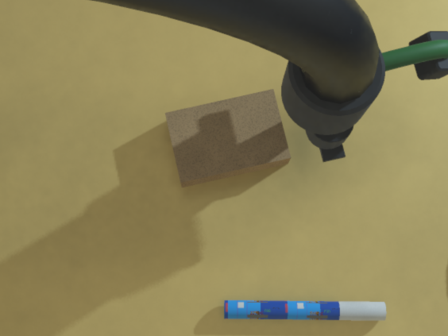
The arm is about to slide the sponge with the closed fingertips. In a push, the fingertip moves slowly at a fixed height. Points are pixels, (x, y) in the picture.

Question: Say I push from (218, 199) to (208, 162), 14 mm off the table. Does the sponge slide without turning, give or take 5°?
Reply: No

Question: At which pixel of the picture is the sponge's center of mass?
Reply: (227, 138)
